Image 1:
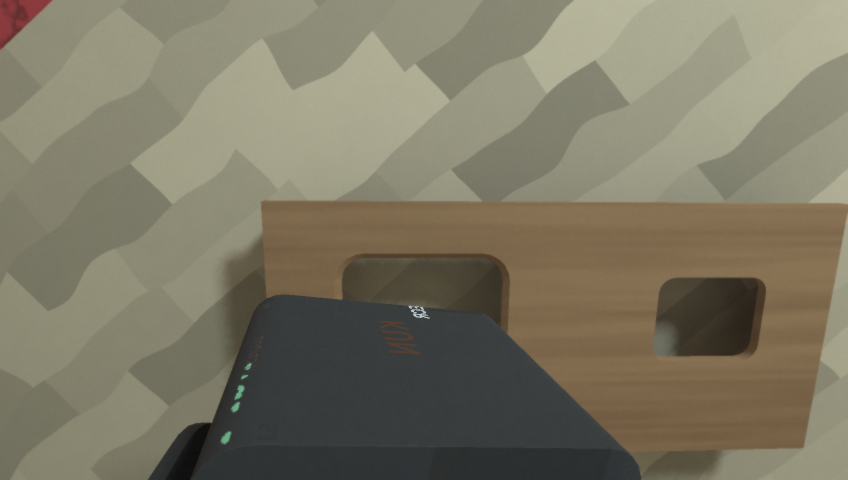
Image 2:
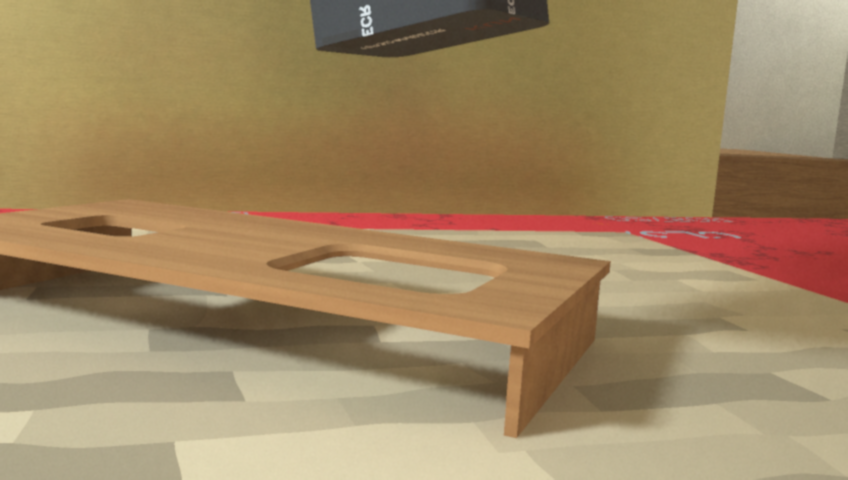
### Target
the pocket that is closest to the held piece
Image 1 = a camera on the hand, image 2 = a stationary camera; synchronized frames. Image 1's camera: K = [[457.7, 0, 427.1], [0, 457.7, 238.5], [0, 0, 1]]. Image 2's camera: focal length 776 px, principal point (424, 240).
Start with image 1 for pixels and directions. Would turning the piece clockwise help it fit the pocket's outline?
No.
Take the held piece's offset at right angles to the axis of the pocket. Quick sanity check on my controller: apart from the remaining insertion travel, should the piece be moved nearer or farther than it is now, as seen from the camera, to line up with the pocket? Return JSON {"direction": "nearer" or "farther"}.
{"direction": "farther"}
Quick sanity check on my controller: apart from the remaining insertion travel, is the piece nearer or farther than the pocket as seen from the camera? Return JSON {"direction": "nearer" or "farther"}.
{"direction": "nearer"}
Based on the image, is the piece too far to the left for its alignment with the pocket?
Yes
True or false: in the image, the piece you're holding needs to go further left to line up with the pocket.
False
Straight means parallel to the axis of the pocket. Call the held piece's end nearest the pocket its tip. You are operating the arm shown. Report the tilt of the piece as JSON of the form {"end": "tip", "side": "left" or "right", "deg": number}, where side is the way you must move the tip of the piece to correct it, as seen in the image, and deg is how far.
{"end": "tip", "side": "right", "deg": 11}
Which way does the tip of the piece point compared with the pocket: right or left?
Left
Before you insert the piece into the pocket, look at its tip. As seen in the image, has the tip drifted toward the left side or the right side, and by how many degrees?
The left side, 11 degrees
